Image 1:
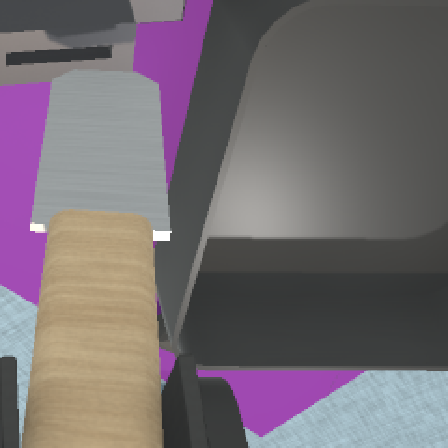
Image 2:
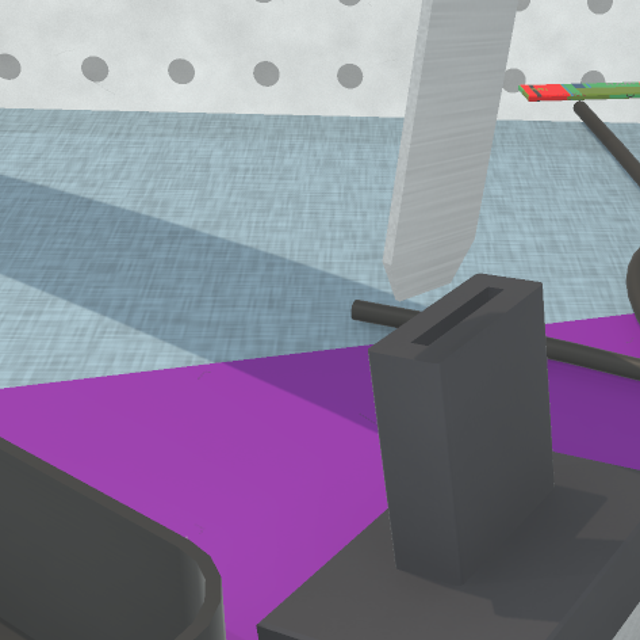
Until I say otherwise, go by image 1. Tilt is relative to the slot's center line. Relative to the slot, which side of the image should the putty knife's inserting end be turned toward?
Left
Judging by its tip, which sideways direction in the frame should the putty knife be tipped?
Left
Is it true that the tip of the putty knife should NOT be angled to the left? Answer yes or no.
no
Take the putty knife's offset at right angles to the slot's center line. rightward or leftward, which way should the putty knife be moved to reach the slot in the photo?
leftward
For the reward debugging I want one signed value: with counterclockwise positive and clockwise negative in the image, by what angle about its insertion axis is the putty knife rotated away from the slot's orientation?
-2°
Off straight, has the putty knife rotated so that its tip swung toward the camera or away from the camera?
Away from the camera
